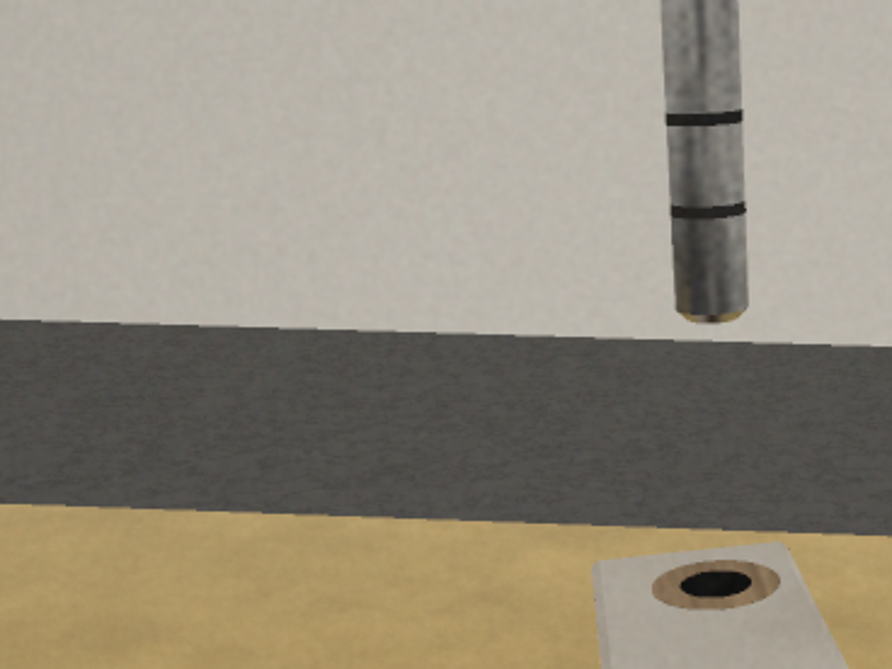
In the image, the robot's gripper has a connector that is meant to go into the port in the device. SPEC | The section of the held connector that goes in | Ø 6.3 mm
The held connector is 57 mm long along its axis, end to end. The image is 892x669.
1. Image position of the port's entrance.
(715, 584)

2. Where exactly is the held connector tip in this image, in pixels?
(712, 317)

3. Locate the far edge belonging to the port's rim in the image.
(715, 571)

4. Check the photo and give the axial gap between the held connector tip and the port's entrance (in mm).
26.3 mm

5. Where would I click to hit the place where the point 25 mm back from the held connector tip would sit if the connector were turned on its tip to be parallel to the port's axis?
(691, 16)

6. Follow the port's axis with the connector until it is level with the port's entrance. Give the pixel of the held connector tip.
(732, 601)

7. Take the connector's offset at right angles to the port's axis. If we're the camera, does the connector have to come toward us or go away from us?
away from us

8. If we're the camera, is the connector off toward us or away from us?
toward us

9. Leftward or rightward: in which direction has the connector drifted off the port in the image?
Rightward

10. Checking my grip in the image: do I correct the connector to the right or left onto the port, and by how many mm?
Left, 1.4 mm

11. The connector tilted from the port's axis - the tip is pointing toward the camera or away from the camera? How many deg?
away, 2°
